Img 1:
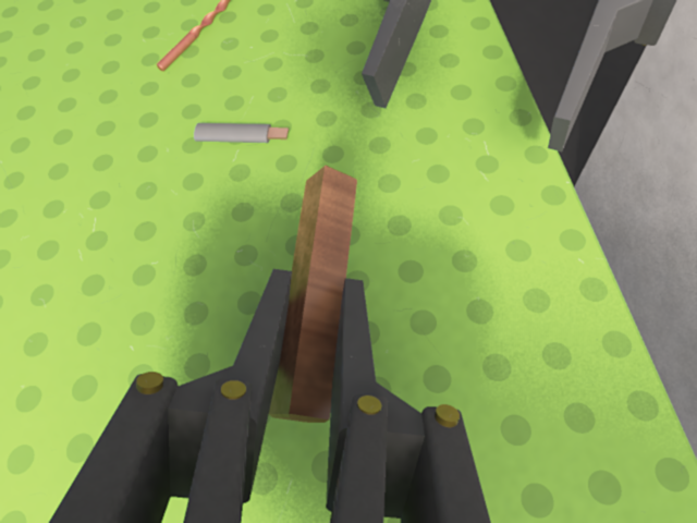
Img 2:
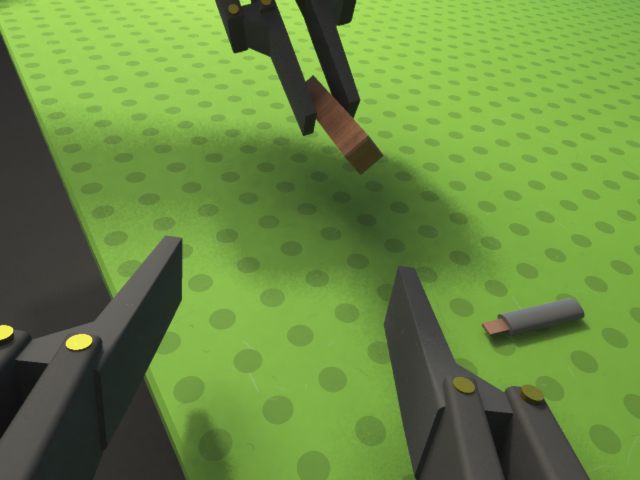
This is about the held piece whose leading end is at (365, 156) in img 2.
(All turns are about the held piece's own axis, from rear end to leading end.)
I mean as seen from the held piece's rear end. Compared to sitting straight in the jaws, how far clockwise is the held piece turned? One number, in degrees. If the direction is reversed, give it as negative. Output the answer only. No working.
27
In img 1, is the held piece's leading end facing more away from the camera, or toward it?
away
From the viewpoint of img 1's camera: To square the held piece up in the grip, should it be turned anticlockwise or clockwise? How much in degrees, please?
anticlockwise, 27°
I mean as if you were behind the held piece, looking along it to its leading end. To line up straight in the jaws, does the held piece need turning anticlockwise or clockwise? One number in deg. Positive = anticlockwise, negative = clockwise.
27
